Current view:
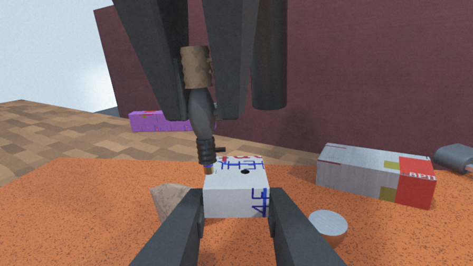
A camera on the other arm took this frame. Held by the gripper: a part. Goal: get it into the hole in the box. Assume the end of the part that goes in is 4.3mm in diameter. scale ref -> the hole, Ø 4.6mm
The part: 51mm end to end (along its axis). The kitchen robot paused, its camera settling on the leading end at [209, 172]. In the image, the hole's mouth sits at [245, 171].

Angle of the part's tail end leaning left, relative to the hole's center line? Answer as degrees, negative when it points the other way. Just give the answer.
4
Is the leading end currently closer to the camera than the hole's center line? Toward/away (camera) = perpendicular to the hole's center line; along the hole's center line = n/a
yes
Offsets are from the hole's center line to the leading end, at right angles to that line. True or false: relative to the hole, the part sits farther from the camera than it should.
False
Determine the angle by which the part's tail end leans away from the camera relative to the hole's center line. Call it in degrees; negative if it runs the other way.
5
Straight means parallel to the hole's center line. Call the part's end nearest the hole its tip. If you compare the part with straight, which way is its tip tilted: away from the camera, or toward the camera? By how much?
Toward the camera, 5 degrees
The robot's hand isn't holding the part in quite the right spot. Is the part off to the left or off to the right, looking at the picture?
It's off to the left.
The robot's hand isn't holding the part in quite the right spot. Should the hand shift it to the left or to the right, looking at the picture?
It should shift it to the right.
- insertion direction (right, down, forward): [0.01, 0.94, 0.35]
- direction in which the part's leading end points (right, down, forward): [0.08, 0.96, 0.26]
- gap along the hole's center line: 8.2 mm
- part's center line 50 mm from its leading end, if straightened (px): [202, 50]
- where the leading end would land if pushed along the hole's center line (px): [210, 189]
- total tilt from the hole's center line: 6°
